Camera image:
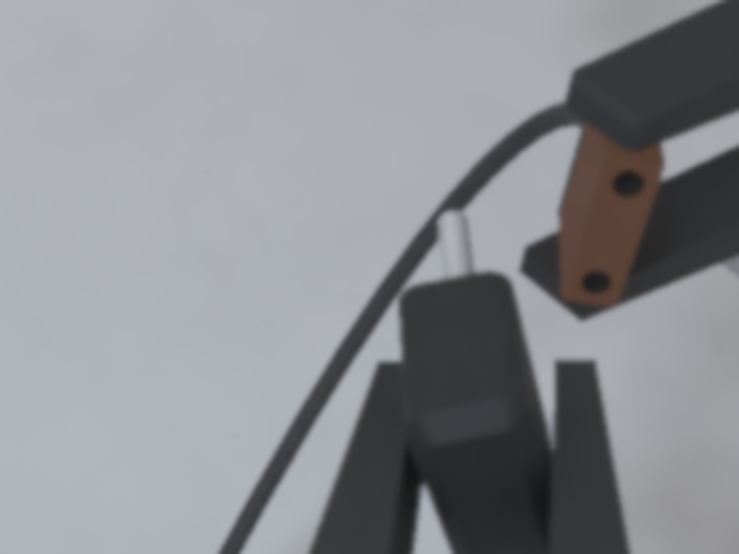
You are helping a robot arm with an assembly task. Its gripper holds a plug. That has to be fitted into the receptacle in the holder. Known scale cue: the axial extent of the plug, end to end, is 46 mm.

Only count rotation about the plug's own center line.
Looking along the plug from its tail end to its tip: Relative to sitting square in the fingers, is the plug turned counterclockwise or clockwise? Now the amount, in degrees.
7 degrees counterclockwise

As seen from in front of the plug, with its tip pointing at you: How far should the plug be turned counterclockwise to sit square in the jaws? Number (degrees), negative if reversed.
7

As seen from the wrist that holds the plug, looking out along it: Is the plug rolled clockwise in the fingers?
No
